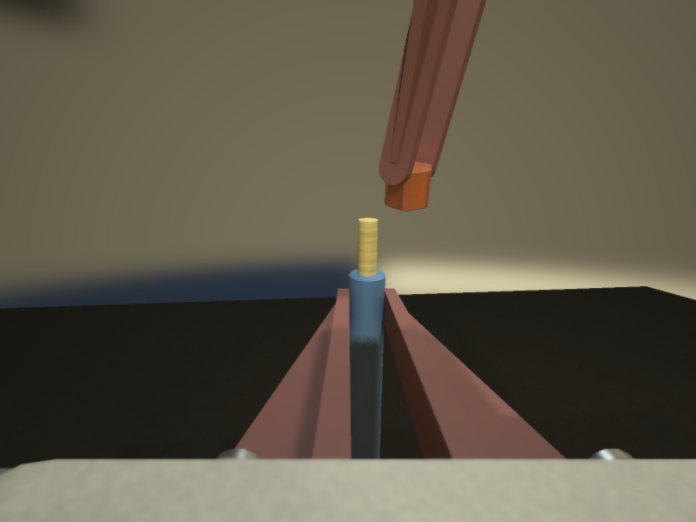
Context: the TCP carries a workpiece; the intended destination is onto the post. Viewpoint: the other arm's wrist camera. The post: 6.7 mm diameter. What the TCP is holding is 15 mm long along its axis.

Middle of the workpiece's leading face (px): [406, 202]
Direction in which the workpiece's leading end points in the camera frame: [0.01, 0.86, 0.50]
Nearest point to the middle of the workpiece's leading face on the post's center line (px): [368, 213]
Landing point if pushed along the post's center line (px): [405, 207]

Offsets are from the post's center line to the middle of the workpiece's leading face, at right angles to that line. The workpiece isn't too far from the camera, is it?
Yes, it is.

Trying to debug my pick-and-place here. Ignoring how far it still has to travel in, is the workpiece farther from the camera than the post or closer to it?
Farther

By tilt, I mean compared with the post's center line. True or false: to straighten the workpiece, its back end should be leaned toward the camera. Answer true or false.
false

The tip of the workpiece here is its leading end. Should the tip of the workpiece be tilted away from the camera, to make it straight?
No
